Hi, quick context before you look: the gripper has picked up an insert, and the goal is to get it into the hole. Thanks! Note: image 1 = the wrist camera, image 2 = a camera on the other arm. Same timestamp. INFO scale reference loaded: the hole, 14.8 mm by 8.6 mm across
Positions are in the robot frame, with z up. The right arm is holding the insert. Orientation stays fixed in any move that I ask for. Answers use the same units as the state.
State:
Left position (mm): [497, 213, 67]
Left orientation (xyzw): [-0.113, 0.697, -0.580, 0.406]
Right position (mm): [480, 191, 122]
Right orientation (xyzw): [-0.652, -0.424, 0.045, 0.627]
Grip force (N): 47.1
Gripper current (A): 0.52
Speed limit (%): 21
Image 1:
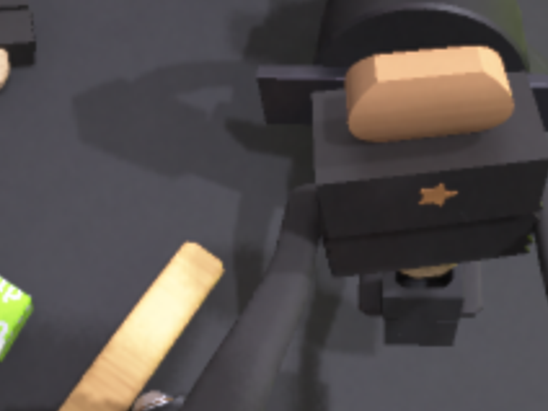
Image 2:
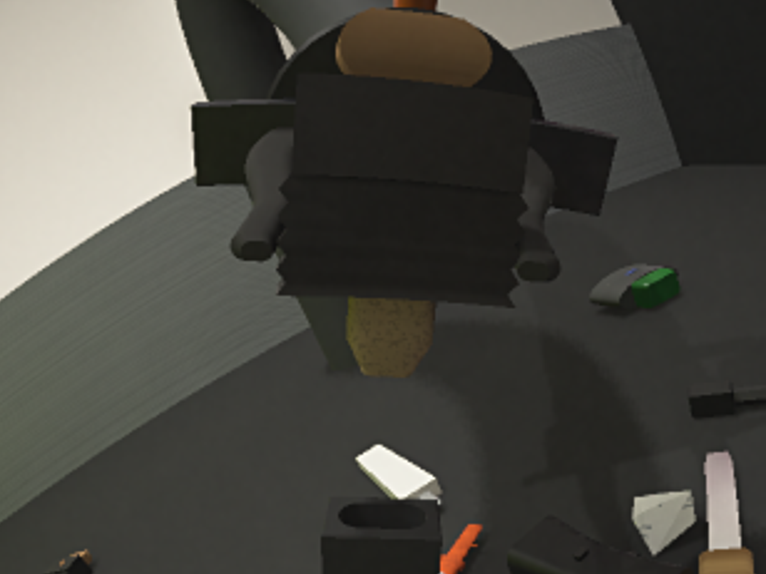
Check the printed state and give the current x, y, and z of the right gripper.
[480, 191, 122]
